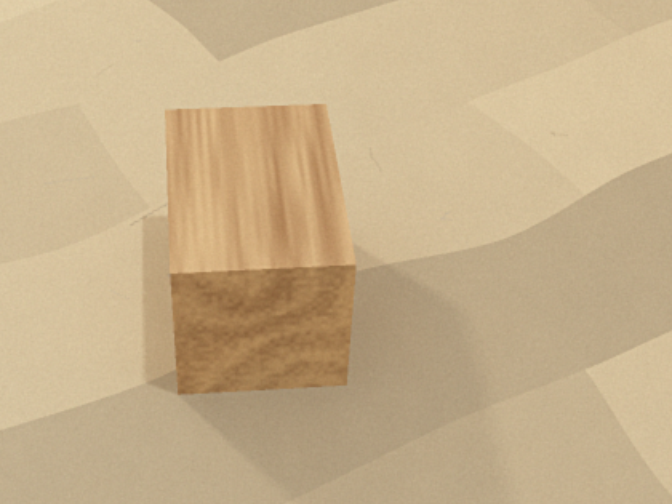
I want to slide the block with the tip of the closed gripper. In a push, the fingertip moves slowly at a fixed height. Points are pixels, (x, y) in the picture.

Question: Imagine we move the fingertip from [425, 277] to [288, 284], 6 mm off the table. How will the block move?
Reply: It slides along with almost no turn.

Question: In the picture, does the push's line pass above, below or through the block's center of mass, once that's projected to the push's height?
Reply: Through it

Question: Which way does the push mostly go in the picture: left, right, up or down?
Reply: left
